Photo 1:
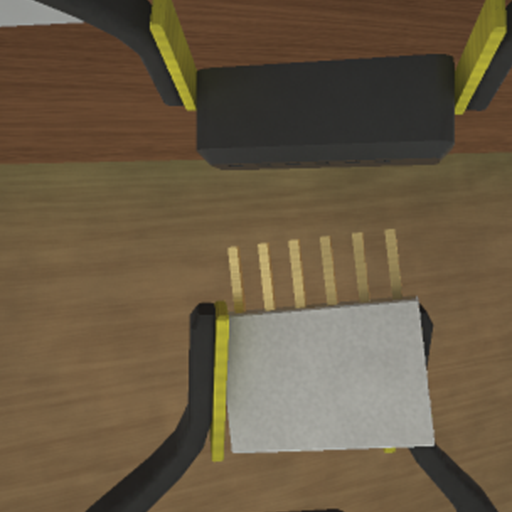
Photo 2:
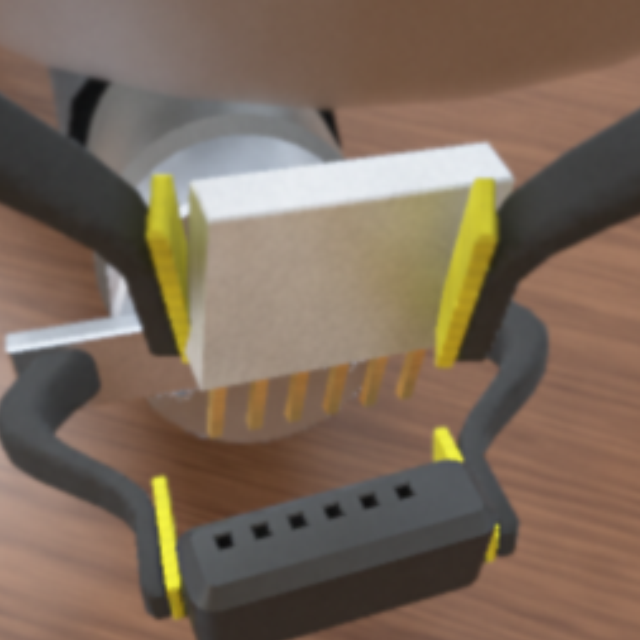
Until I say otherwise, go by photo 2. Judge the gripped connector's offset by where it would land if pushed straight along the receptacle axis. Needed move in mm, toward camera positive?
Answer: 6.5 mm
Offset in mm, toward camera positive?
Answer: -6.5 mm
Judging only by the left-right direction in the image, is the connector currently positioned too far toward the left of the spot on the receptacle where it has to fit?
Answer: Yes
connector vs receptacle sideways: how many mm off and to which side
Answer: 1.2 mm, left
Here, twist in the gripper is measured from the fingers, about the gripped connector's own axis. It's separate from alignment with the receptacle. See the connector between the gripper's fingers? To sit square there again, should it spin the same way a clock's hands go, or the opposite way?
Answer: It should spin the same way as a clock's hands, by 22°.
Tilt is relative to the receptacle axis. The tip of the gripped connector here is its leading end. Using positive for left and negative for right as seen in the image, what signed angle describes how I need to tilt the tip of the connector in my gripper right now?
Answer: -6°
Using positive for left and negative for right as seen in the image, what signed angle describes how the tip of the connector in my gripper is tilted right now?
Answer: 6°
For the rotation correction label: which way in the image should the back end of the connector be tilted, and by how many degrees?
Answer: Left, 6°
